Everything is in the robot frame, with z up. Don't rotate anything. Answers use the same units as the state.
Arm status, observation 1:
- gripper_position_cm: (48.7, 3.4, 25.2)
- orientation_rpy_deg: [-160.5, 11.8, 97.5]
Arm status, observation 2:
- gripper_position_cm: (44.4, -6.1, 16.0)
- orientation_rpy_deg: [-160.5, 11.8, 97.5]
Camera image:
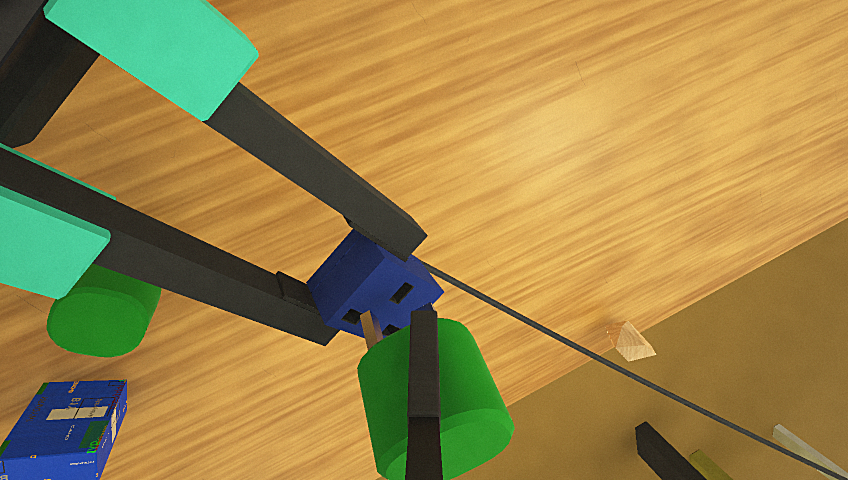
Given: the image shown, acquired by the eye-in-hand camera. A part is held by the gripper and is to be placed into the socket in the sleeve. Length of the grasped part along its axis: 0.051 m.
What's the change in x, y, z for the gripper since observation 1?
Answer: (-4.3, -9.5, -9.2)
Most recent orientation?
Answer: [-160.5, 11.8, 97.5]
